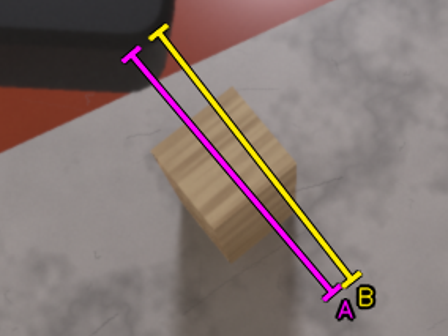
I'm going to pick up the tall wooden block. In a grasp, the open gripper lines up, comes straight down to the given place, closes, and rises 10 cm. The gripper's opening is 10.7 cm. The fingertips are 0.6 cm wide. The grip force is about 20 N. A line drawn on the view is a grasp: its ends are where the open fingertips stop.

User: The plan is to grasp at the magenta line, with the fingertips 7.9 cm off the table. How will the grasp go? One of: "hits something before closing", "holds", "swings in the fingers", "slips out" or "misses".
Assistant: holds
